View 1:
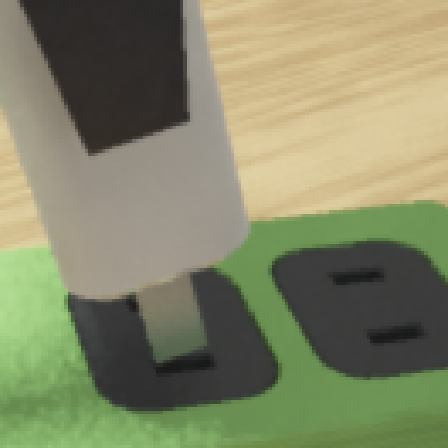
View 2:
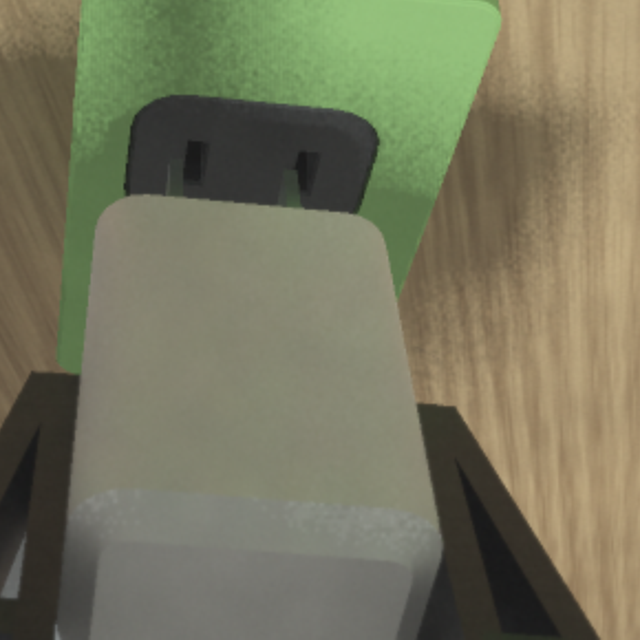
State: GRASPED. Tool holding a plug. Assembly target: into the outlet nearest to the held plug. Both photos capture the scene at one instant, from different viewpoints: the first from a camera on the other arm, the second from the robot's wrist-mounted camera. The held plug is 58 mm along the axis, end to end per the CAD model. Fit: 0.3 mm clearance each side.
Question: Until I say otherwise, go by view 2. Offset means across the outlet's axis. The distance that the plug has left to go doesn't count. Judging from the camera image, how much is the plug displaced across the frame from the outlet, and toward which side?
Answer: 2.1 mm toward the left
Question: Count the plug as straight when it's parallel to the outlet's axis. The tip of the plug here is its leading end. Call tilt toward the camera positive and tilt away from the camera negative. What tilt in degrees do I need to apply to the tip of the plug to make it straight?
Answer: +15°
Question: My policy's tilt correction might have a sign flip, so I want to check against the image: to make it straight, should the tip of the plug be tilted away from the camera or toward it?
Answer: The tip should be tilted toward the camera.
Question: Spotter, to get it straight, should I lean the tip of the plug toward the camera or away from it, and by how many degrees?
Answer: Toward the camera, 15°
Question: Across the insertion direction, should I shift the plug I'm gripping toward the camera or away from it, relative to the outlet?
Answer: I should shift it away from the camera.
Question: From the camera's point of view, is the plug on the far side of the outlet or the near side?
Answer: The near side
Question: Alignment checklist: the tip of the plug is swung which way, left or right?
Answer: left
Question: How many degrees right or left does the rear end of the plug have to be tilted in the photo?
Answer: 2° left.
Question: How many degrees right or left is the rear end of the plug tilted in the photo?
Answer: 2° right.
